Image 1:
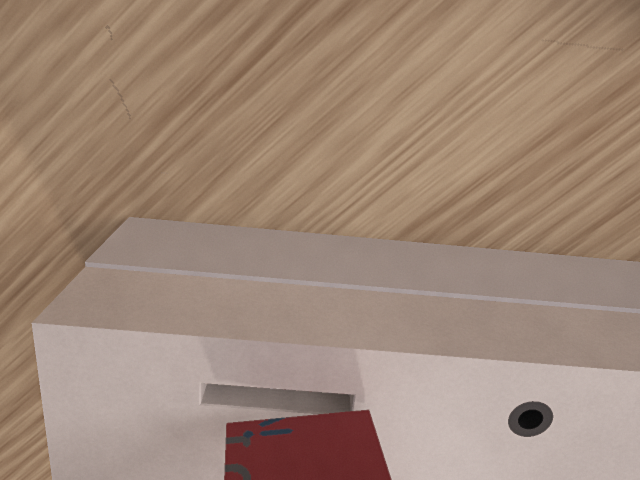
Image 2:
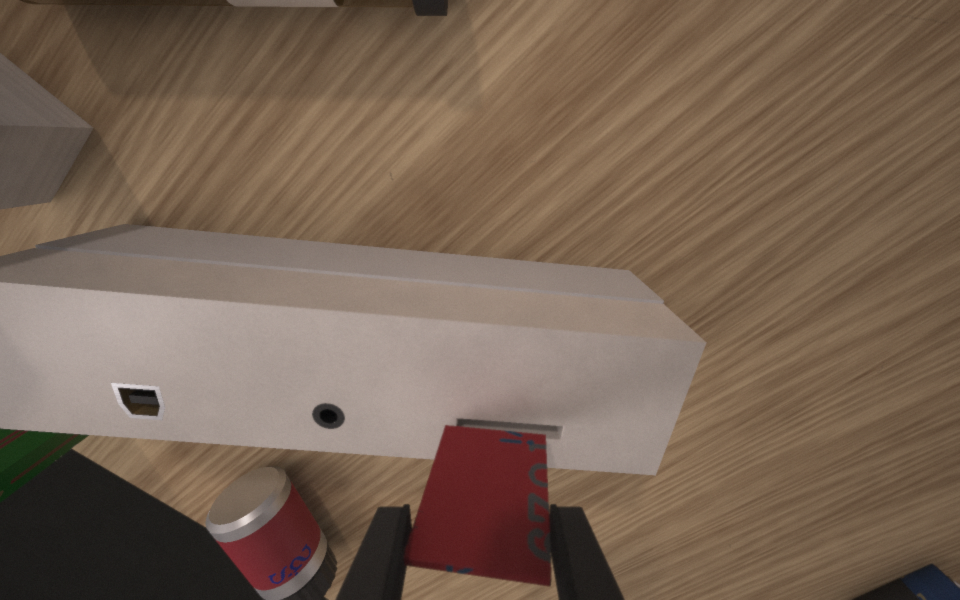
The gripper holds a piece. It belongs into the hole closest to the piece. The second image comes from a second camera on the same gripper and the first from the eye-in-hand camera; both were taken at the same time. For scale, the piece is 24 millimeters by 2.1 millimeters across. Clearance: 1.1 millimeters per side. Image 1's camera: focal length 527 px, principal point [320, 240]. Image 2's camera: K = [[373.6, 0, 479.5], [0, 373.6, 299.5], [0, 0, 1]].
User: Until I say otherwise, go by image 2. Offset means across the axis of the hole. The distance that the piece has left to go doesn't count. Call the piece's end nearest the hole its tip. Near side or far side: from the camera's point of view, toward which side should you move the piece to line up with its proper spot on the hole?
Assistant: Far side
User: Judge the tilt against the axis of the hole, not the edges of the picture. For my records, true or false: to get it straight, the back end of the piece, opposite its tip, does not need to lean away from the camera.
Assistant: False
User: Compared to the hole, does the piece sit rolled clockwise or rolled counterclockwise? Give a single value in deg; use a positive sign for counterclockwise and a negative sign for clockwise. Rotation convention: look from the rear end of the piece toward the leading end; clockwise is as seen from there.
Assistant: +5
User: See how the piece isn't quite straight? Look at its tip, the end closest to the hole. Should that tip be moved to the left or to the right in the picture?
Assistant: Left
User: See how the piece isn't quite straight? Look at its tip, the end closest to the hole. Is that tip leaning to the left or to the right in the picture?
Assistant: Right
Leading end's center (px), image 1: [298, 420]
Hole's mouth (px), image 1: [277, 399]
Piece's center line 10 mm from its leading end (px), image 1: [305, 466]
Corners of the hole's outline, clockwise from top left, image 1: [200, 383], [354, 395], [351, 415], [200, 404]
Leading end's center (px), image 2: [494, 432]
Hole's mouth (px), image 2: [509, 429]
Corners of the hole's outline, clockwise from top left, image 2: [457, 419], [563, 427], [560, 440], [456, 432]
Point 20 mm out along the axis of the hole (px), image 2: [517, 501]
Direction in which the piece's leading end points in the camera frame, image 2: [0.13, -0.38, 0.92]
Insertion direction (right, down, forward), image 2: [0.00, -0.39, 0.92]
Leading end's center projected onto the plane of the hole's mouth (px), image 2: [494, 424]
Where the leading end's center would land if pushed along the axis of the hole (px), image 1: [299, 408]
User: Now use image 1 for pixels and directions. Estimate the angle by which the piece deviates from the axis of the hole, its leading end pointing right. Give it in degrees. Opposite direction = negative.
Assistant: -8
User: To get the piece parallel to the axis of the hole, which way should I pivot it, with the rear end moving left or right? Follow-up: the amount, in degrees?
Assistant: Left, 8°
